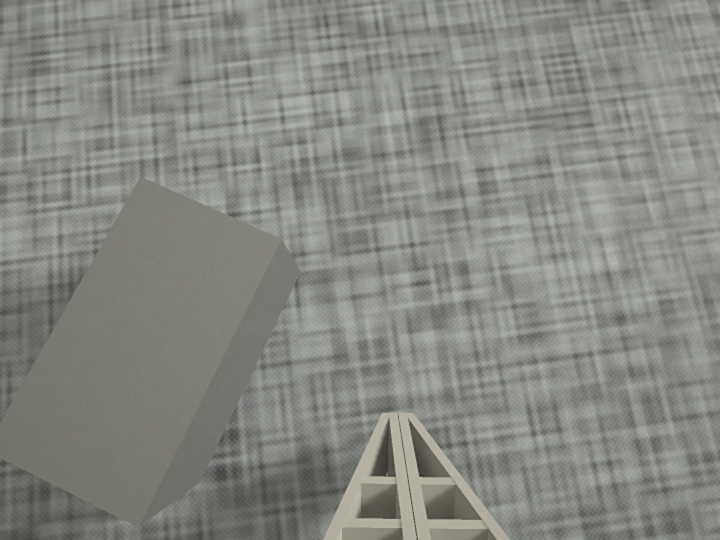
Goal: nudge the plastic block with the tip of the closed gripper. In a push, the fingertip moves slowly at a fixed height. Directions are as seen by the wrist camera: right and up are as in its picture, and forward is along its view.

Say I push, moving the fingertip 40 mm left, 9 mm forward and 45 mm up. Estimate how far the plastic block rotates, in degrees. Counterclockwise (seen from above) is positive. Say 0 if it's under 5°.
27
